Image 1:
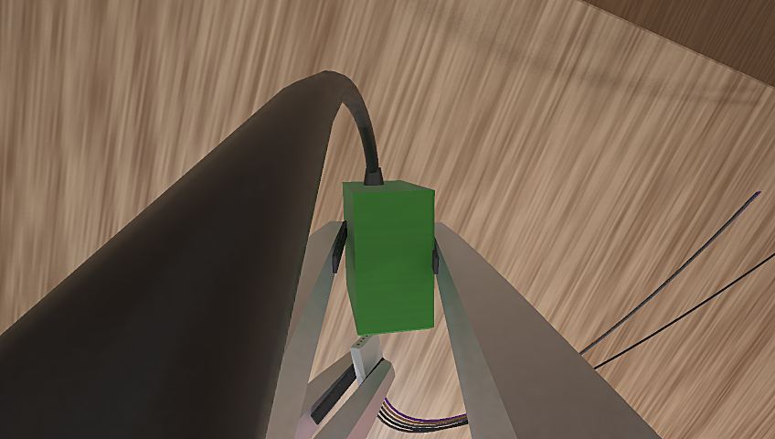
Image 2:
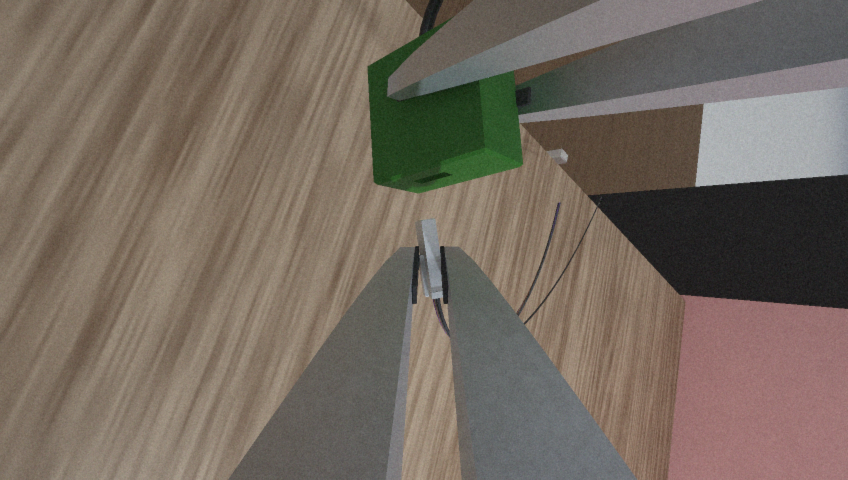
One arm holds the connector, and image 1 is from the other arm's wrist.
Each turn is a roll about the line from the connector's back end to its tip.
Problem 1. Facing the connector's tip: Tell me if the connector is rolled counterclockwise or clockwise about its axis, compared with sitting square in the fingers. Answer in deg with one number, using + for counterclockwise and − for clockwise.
11
